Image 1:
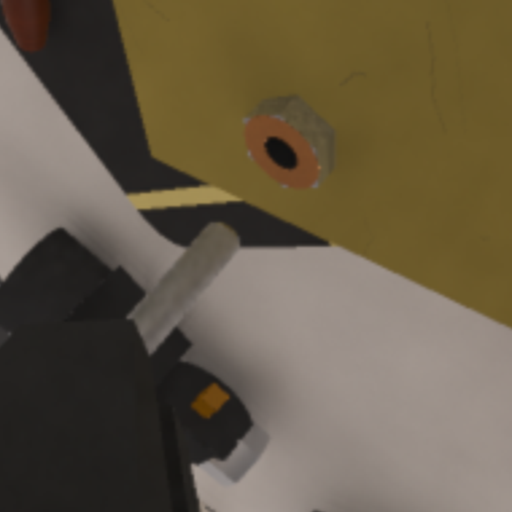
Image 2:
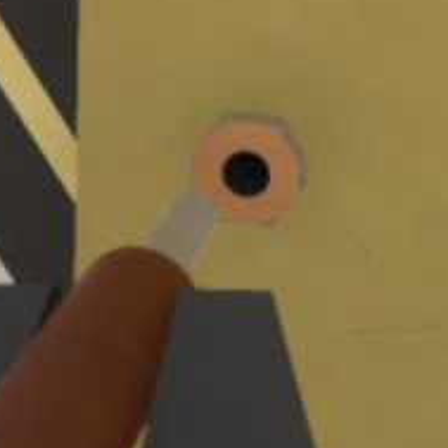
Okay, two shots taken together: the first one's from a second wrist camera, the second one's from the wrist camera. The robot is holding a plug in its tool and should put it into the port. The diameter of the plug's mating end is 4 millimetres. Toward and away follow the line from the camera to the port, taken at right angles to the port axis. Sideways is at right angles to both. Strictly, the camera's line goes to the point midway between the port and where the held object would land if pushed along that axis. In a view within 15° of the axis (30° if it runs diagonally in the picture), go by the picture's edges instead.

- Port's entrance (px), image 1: [281, 153]
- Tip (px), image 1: [227, 233]
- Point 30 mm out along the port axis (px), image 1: [93, 356]
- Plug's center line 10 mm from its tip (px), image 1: [167, 302]
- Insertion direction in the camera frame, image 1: [0.54, -0.71, 0.45]
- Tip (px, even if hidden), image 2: [196, 211]
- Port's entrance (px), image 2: [246, 174]
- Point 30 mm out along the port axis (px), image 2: [180, 312]
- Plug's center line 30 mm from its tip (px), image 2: [86, 387]
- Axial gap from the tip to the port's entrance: 10.4 mm
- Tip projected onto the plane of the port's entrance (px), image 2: [217, 172]
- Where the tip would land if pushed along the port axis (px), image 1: [284, 170]

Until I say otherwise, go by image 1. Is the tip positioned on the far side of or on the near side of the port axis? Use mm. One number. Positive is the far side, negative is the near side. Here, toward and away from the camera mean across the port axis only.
+2.0

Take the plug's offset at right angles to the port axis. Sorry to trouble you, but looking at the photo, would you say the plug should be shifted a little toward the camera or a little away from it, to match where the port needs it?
toward

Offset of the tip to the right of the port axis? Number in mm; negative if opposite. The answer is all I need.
+1.5

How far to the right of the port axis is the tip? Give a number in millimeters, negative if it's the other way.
+1.5

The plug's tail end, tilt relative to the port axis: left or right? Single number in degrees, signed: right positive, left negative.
+1.5

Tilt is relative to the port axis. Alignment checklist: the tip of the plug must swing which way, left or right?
right
